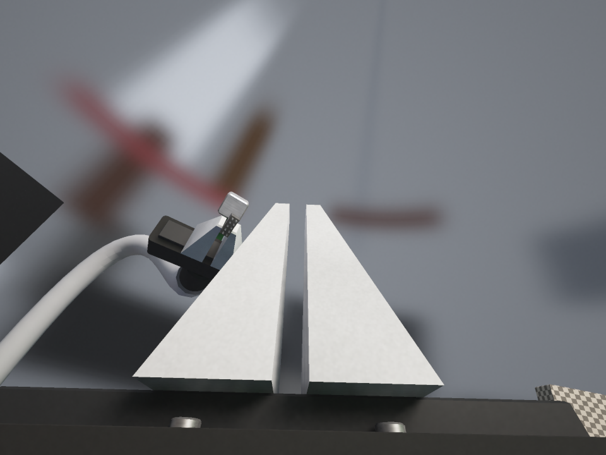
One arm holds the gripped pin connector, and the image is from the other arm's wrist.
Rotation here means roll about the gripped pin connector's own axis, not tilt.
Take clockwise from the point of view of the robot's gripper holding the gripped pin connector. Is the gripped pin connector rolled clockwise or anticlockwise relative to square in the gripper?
Anticlockwise
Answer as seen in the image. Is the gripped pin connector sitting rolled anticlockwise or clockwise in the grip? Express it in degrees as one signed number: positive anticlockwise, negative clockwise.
-6
